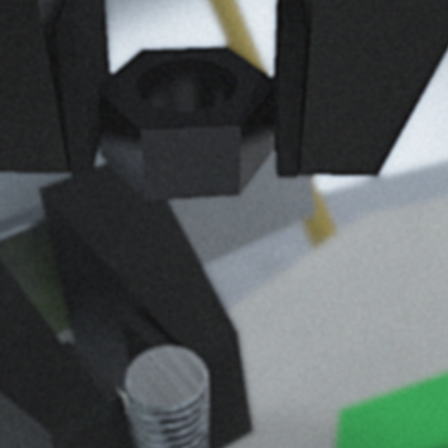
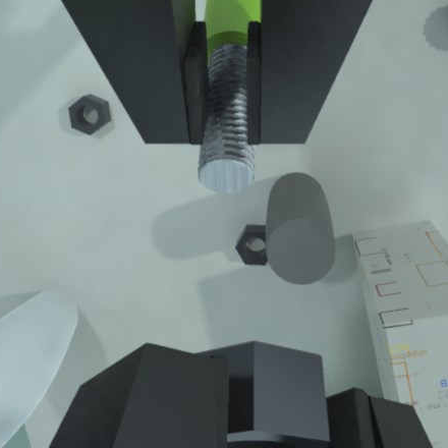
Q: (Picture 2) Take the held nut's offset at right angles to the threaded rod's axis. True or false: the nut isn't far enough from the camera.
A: True

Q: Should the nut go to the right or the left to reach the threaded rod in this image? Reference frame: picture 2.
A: The left

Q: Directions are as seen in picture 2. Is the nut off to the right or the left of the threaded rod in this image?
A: The right
